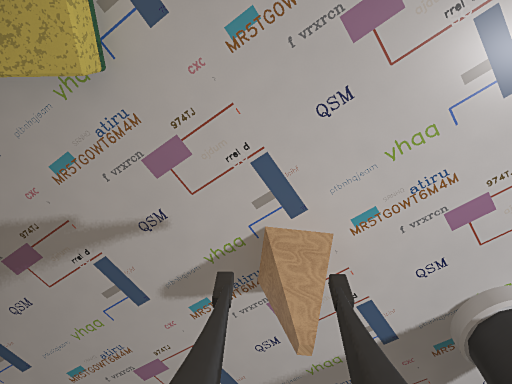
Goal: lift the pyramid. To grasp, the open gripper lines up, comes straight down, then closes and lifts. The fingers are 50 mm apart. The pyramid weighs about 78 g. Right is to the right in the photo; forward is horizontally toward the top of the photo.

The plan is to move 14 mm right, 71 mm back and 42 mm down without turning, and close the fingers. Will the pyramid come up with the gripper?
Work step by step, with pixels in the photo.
Open fingertips: (261, 317) and (330, 319)
Their height above the table: 62 mm
Way in: clear.
The fingers overlap it by 30 mm from their tips.
Width at the pads: 26 mm
Once gripped, the pads press on it about 15° from head-on.
Weight: about 78 g
Center of mass: (296, 279), 9 mm horizontally from the middle of where it's gripped
The pads can hold that.
Answer: Yes.

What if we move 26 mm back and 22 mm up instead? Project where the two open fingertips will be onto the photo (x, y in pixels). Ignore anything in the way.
(231, 346) and (331, 348)

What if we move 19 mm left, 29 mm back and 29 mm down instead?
(210, 283) and (287, 285)

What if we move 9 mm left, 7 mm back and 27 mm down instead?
(223, 257) and (304, 258)

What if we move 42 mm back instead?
(236, 333) and (321, 335)

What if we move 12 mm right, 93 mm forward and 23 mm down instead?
(258, 88) and (364, 89)

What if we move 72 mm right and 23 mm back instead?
(364, 312) and (456, 314)
